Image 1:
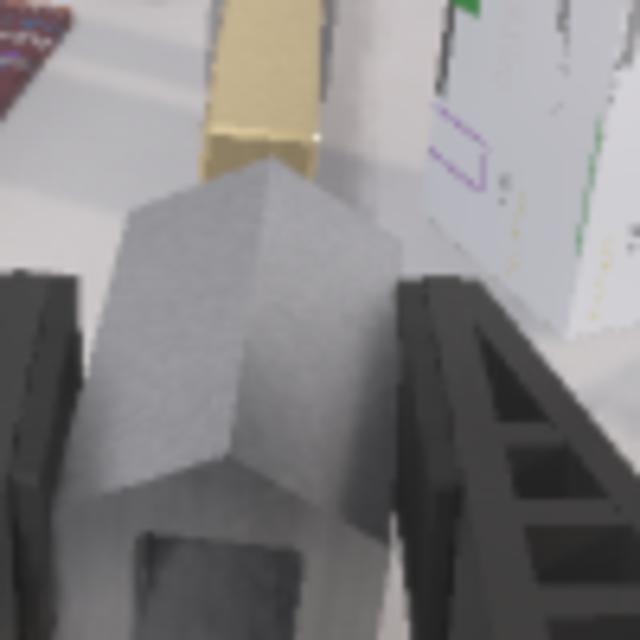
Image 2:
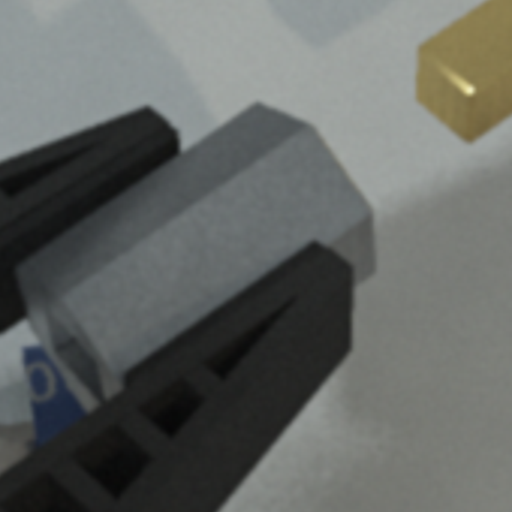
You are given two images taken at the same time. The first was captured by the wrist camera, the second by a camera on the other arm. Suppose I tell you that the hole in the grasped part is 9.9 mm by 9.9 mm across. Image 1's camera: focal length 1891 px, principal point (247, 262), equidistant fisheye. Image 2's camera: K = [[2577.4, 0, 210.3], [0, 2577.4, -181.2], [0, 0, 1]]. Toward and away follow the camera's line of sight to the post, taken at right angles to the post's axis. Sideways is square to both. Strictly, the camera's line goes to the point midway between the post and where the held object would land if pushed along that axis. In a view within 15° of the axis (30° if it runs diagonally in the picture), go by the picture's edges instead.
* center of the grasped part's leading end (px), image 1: (259, 289)
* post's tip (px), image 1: (255, 184)
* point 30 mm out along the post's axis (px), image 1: (236, 378)
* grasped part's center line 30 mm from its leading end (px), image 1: (219, 567)
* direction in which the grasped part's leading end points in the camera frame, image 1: [0.08, -0.54, 0.84]
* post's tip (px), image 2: (441, 97)
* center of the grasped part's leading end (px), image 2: (318, 184)
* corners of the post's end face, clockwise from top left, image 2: (417, 51), (468, 94), (465, 142), (414, 99)
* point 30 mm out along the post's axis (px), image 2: (239, 235)
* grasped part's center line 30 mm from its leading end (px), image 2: (98, 340)
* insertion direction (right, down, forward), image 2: [0.77, -0.45, 0.45]
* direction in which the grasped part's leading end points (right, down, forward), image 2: [0.78, -0.49, 0.38]
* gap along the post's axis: 19 mm
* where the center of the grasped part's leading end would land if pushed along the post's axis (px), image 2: (448, 95)
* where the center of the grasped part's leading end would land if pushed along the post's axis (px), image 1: (269, 172)

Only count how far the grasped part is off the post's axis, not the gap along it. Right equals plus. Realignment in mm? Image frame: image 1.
-1 mm

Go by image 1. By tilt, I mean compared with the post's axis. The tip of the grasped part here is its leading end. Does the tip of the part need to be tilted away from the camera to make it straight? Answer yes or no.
yes

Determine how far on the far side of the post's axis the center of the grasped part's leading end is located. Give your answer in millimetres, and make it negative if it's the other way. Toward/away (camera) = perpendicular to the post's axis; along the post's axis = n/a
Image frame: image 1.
-1

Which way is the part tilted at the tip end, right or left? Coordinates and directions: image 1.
Right

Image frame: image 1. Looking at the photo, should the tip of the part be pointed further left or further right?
It should be pointed further left.

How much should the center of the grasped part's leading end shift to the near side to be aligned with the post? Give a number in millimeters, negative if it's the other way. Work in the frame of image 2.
-2

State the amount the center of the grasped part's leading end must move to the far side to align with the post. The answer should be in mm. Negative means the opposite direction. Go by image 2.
2
